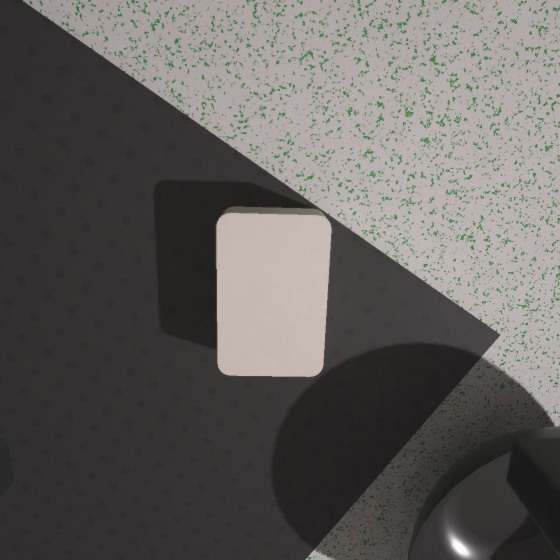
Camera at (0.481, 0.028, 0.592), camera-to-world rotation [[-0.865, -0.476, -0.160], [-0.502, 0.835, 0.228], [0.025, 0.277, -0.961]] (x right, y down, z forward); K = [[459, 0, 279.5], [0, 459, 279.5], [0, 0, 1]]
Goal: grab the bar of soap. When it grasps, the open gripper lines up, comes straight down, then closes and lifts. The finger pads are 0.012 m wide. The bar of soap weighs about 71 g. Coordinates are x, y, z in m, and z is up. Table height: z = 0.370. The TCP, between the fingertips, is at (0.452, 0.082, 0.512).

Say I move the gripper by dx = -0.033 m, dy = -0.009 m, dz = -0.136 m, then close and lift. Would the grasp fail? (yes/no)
yes

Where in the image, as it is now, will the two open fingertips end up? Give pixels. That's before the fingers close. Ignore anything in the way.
(231, 292) and (433, 294)

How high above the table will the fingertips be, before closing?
0.006 m
